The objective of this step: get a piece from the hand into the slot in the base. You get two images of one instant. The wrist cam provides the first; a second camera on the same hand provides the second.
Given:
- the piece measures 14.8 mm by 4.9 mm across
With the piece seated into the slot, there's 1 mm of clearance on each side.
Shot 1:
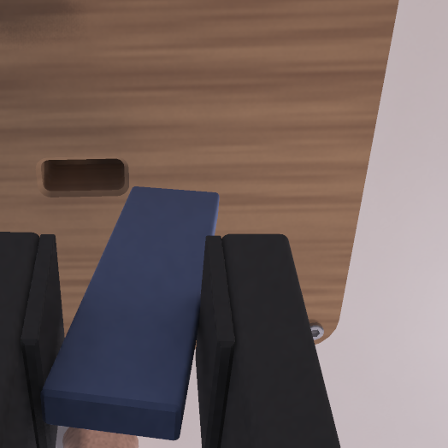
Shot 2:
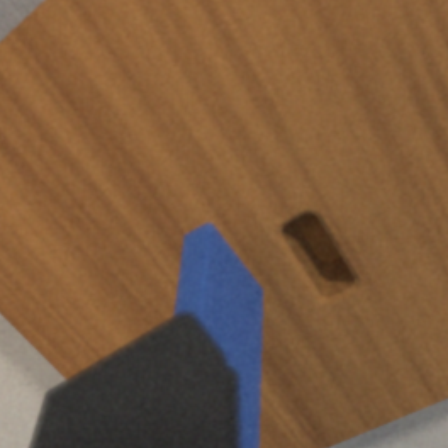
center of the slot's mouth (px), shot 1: (82, 177)
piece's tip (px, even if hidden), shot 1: (174, 201)
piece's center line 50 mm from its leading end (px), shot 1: (119, 385)
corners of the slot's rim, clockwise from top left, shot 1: (39, 162), (123, 160), (124, 191), (43, 193)
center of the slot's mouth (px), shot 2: (318, 259)
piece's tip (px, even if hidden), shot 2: (225, 263)
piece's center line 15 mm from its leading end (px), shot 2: (219, 335)
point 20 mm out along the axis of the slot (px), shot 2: (320, 323)
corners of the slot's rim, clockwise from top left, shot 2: (277, 231), (312, 211), (358, 285), (324, 303)
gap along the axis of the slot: 22.5 mm
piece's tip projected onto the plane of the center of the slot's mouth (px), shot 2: (235, 195)
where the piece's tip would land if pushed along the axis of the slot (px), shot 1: (171, 147)

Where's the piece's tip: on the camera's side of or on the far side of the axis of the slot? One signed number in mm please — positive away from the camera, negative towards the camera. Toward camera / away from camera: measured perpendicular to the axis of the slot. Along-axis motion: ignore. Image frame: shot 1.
-7.5

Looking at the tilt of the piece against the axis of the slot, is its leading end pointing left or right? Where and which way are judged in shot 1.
right

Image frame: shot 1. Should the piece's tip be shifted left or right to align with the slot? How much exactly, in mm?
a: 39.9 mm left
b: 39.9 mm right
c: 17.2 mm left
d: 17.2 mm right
c

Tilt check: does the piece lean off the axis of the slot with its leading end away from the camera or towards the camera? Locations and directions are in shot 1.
away
